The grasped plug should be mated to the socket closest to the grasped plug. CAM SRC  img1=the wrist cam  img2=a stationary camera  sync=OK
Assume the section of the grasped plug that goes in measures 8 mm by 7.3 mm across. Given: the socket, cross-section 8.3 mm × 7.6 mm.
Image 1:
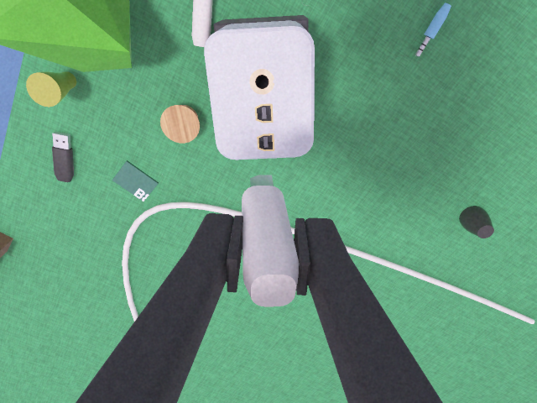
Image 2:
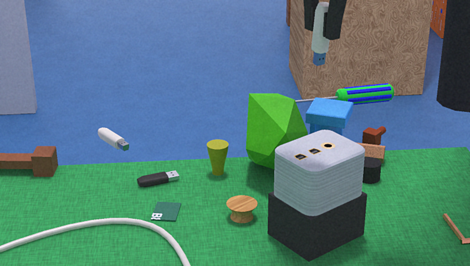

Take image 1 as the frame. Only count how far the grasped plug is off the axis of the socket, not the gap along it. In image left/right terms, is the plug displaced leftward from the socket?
No
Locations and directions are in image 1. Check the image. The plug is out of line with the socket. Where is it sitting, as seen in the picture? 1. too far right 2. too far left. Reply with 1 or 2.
1
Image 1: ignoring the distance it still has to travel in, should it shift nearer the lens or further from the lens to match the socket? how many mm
nearer the lens, 1.3 mm
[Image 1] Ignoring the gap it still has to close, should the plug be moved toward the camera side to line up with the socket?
Yes
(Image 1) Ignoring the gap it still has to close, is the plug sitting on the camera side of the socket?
No
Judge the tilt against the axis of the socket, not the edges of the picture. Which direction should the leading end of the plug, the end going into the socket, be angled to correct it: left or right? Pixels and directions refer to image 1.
right
